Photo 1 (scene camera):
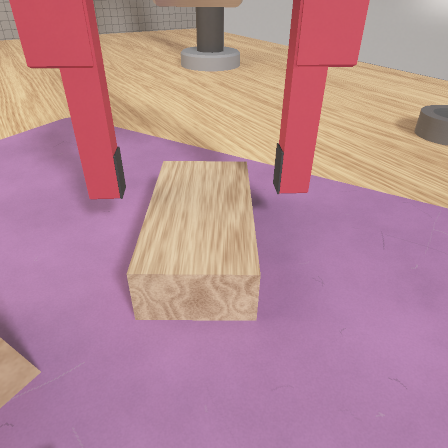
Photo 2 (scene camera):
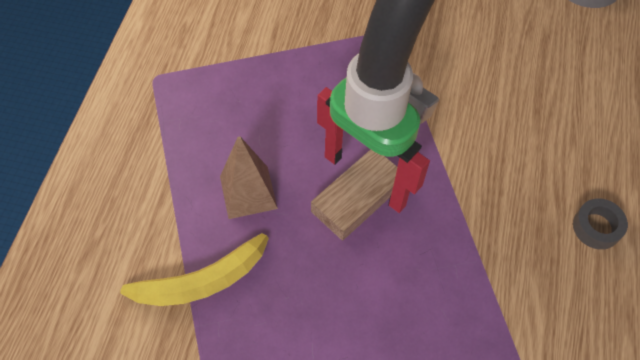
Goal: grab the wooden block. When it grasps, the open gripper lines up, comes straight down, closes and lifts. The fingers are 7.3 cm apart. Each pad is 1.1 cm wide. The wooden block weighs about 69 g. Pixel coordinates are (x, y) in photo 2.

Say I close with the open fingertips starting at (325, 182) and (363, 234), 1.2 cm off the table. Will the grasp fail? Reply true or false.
false
